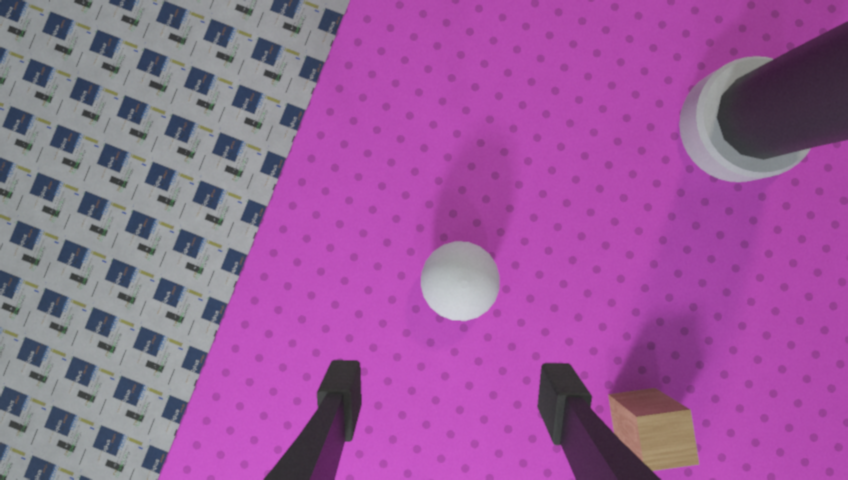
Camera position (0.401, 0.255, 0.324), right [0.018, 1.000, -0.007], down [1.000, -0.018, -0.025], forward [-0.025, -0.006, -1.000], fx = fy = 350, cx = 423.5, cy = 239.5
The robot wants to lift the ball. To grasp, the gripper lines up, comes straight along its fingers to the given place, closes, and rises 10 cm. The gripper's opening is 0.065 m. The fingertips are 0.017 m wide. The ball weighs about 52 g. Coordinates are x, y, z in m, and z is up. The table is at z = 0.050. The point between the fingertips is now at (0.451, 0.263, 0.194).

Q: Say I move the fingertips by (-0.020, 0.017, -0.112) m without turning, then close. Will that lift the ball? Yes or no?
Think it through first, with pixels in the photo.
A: Open fingertips: (415, 290) and (510, 292)
Their height above the table: 0.032 m
Way in: clear.
The fingers overlap it by 0.021 m from their tips.
Width at the pads: 0.052 m
Once gripped, the pads press on it about 10° from head-on.
Weight: about 52 g
Center of mass: (459, 280)
The pads can hold that.
Answer: Yes
